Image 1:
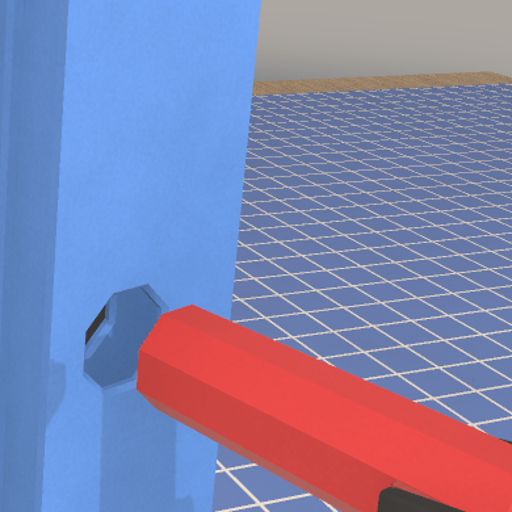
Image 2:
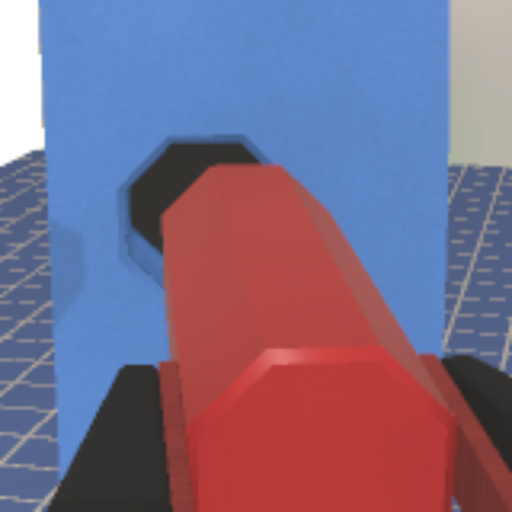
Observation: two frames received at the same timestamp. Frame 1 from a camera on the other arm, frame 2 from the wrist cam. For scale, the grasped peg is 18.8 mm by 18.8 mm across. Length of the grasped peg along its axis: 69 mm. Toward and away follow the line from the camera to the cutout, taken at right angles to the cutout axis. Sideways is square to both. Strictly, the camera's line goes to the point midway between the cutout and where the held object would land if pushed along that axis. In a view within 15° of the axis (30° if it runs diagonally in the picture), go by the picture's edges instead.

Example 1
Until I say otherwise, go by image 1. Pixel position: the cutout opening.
x=127, y=340

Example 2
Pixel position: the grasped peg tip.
x=170, y=354

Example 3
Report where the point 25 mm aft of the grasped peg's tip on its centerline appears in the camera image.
x=279, y=408

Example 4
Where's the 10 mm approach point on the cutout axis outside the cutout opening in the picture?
x=164, y=361

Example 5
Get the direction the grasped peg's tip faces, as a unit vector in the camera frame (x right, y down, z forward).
[-0.63, -0.21, 0.75]

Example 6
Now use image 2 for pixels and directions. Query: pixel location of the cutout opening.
x=207, y=223

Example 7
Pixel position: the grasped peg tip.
x=245, y=245

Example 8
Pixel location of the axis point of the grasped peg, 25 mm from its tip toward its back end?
x=266, y=306

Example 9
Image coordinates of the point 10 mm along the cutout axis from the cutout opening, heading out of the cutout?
x=209, y=244

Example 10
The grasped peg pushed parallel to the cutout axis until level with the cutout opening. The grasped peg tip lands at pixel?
x=242, y=230

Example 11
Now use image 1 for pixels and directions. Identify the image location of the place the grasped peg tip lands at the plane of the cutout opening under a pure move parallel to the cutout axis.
x=142, y=340

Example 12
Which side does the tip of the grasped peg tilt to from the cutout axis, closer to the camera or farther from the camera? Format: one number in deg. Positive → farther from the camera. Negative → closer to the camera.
-1

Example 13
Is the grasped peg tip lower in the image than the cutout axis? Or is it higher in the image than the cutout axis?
Higher

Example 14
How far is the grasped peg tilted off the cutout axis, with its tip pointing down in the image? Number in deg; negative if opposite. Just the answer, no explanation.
1

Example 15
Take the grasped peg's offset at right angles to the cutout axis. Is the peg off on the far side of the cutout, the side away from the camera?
Yes

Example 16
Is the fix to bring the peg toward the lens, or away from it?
Toward the lens, 3.9 mm.

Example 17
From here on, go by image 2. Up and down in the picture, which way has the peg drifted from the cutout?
Down
